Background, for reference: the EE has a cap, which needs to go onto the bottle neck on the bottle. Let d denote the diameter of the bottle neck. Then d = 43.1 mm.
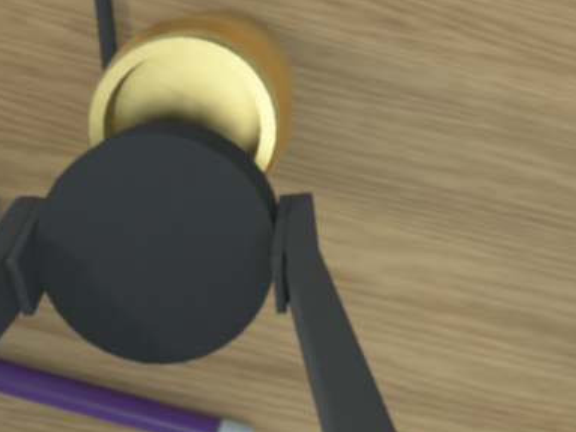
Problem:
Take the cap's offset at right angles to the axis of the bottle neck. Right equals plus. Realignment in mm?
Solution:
2.4 mm

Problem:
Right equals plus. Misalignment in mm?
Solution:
-2.4 mm

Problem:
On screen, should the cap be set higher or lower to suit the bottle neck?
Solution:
higher

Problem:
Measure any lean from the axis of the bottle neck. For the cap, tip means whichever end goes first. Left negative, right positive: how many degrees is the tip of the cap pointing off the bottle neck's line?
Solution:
4°
